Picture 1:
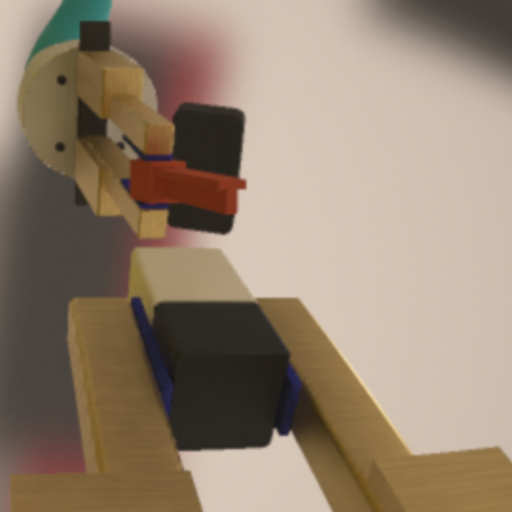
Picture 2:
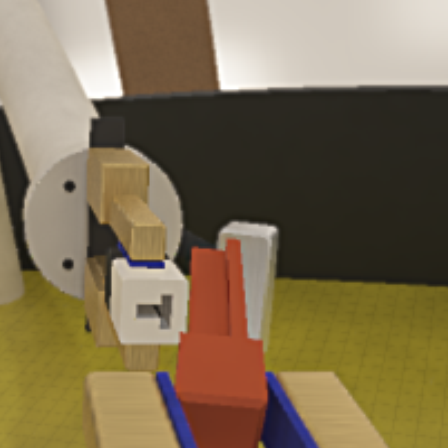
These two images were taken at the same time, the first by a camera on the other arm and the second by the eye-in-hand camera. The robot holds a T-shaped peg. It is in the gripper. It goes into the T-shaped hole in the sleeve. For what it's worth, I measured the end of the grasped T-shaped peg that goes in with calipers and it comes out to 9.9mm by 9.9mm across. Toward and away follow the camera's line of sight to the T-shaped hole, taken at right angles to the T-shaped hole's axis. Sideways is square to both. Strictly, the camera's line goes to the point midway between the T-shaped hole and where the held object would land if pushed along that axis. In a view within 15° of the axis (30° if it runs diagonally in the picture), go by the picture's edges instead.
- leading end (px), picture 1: (232, 197)
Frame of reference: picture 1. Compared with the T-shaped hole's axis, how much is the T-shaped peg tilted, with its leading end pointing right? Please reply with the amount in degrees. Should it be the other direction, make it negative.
17.9
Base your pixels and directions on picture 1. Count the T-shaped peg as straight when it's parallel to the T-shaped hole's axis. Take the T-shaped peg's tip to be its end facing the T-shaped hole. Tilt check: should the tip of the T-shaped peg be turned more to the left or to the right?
left
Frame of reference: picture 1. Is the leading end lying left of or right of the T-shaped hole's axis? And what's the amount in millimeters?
24.5 mm right
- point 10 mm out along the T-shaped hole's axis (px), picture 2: (160, 322)
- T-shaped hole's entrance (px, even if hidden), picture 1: (174, 290)
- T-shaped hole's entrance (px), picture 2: (154, 312)
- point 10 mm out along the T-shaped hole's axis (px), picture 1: (164, 271)
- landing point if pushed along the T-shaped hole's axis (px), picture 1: (306, 283)
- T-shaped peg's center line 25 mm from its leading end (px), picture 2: (215, 317)
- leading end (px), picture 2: (214, 257)
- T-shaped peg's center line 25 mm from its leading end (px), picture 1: (192, 188)
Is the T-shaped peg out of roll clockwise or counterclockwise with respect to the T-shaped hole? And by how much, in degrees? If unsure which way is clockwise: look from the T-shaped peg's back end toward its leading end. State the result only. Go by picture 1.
0.0°
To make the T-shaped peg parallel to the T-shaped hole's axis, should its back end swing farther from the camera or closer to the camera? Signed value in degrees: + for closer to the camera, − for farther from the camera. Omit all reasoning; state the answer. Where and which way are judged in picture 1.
0.6
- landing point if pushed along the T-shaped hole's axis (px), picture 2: (165, 209)
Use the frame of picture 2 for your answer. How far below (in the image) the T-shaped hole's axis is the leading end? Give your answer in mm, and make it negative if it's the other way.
-29.8
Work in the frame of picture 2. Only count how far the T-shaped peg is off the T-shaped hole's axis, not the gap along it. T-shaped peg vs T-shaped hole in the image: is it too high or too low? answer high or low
high
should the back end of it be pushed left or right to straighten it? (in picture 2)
right
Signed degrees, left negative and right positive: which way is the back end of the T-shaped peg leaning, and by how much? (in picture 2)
-11.3°
